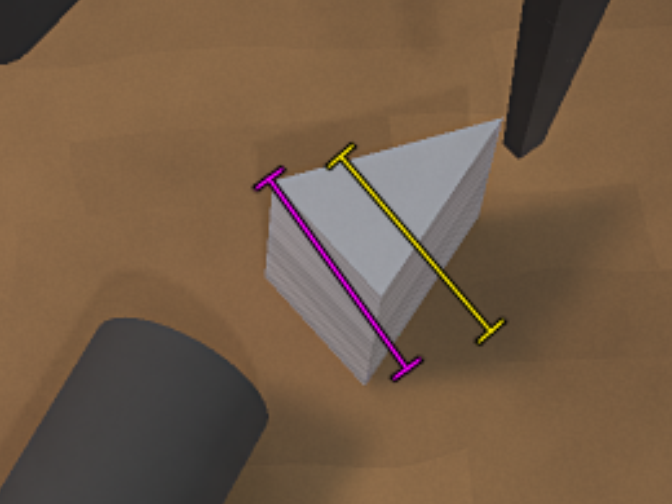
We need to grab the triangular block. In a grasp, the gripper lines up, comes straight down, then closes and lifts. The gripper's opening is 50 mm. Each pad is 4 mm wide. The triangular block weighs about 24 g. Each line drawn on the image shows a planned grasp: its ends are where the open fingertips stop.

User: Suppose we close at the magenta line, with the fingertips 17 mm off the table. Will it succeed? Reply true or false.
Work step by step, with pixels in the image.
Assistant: Open fingertips: (269, 178) and (406, 368)
Way in: clear.
The fingers overlap it by 20 mm from their tips.
Width at the pads: 30 mm
Once gripped, the pads press on it about 5° from head-on.
Weight: about 24 g
Center of mass: (377, 246), 10 mm horizontally from the middle of where it's gripped
The pads can hold that.
Answer: true
